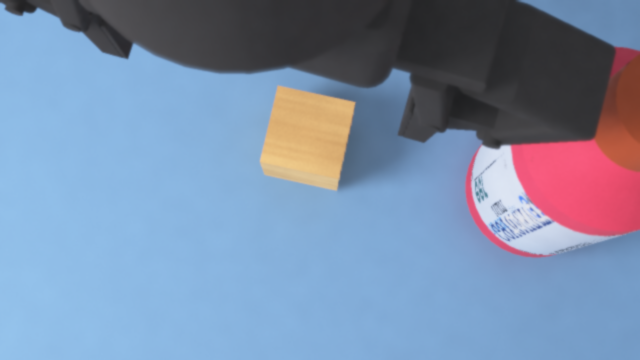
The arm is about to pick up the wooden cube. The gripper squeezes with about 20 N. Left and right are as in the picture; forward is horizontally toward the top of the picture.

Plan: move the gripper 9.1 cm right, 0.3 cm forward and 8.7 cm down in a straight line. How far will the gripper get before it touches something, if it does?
About 1.8 cm
